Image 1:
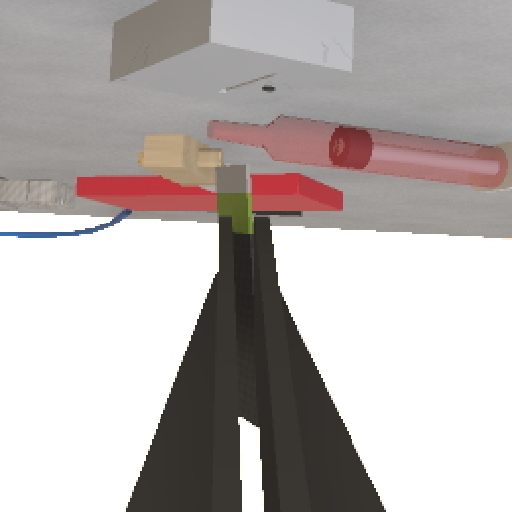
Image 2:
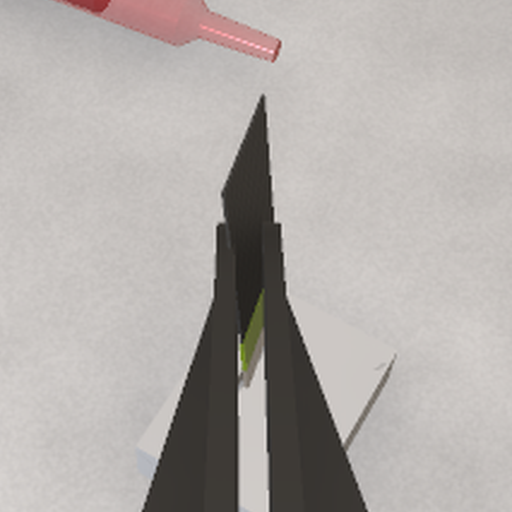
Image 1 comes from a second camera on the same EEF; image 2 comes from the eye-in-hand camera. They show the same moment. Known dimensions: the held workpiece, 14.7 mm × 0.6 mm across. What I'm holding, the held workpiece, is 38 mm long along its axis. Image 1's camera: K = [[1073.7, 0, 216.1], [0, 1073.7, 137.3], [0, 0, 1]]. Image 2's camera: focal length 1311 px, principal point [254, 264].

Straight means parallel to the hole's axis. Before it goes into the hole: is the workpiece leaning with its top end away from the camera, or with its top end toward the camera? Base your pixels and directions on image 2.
away
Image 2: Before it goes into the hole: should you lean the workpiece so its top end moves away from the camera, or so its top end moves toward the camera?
toward
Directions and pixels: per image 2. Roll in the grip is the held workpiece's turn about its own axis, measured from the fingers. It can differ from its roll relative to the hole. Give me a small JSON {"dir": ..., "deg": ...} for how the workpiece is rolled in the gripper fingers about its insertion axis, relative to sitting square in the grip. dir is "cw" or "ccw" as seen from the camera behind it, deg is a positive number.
{"dir": "cw", "deg": 18}
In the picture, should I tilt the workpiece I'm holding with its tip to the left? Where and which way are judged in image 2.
Yes
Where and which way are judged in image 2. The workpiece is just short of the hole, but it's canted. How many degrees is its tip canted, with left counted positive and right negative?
-7°
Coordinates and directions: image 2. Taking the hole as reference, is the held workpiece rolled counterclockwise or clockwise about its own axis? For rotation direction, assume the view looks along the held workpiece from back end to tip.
Counterclockwise
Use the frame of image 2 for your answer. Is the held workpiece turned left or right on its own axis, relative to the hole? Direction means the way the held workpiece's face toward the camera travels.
Right
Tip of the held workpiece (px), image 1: [231, 165]
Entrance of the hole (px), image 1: [248, 83]
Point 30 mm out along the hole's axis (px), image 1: [239, 280]
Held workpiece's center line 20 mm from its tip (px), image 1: [238, 299]
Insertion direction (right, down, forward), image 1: [0.05, -0.98, 0.18]
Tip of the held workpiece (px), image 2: [263, 341]
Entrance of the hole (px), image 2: [243, 375]
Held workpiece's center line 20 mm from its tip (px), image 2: [253, 245]
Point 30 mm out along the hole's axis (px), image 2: [253, 270]
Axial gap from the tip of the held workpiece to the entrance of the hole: 13.1 mm
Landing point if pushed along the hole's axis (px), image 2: [258, 382]
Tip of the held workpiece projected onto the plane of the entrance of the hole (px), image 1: [235, 81]
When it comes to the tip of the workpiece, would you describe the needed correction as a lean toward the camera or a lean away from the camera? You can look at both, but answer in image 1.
Away
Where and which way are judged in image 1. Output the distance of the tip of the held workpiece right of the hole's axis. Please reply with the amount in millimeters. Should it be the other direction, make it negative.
-2.0
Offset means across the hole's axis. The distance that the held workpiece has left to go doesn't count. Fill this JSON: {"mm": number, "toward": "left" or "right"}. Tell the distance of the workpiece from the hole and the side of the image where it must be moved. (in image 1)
{"mm": 2.0, "toward": "right"}
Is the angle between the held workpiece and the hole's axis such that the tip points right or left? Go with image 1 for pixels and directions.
Left
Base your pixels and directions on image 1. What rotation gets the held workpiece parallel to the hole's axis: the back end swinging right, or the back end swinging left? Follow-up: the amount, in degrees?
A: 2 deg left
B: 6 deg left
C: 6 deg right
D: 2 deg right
B
